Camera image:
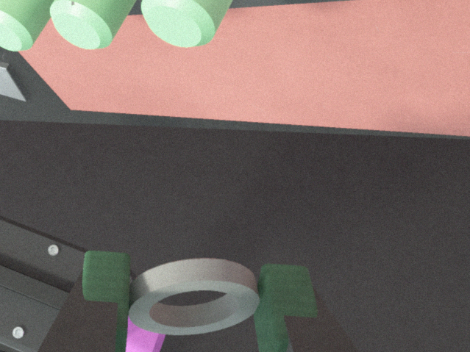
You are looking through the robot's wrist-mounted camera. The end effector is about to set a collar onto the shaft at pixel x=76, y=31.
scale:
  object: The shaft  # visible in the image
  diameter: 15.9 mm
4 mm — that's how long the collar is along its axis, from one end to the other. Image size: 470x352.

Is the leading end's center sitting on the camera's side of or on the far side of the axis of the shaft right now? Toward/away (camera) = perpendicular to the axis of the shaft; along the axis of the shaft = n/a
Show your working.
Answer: Leading end at (190, 287), shaft at (76, 31)
Gap along the axis ≈ 41.8 mm
Pushed straight on, it lands at (270, 110)
Its miss has a component of 21.7 px towards the camera
Scale that way ≈ 2.36 px/mm
Offset = 21.7 / 2.36 = 9.2 mm
So: camera's side

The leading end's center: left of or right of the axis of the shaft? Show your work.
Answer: Leading end at (190, 287), shaft at (76, 31)
Gap along the axis ≈ 41.8 mm
Pushed straight on, it lands at (270, 110)
Its miss has a component of 207.8 px right
Scale that way ≈ 4.61 px/mm
Offset = 207.8 / 4.61 = 45.1 mm
So: right

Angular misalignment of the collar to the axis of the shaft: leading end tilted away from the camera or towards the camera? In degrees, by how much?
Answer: 19° away
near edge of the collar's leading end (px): (207, 257)
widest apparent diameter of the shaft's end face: 53 px
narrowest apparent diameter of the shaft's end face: 26 px
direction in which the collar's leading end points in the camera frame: [-0.05, -0.79, 0.61]
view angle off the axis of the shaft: 61°
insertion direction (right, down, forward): [0.45, -0.81, 0.38]
